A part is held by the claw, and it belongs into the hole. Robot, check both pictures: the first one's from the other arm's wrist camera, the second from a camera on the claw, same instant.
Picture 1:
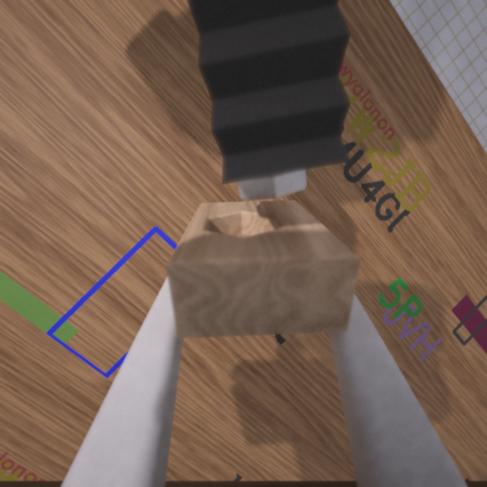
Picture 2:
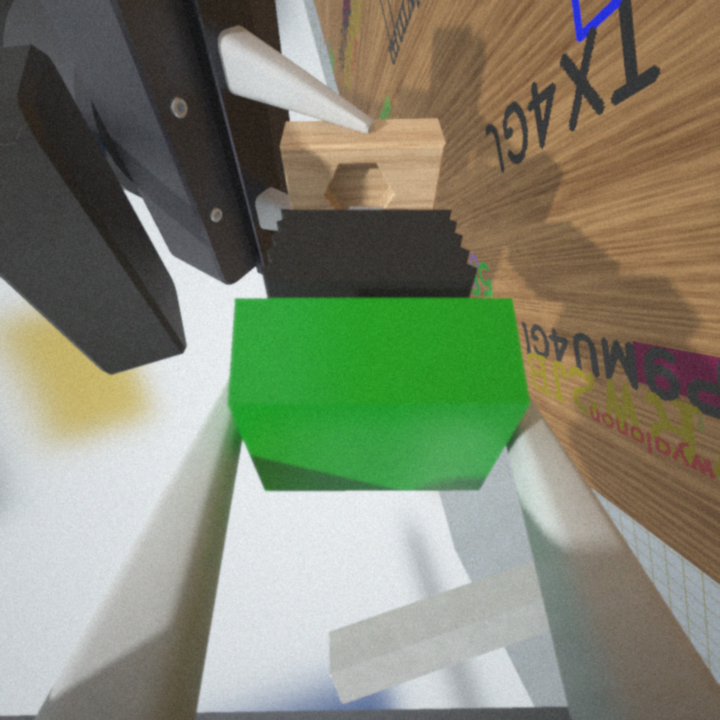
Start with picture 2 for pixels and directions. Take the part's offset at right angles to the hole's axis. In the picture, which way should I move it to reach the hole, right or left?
left
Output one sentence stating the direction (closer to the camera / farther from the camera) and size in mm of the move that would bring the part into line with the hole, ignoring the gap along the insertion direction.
Move it 7.1 mm closer to the camera.
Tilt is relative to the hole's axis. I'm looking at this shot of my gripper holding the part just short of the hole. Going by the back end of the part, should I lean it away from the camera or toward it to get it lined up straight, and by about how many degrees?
Away from the camera, 8.5°
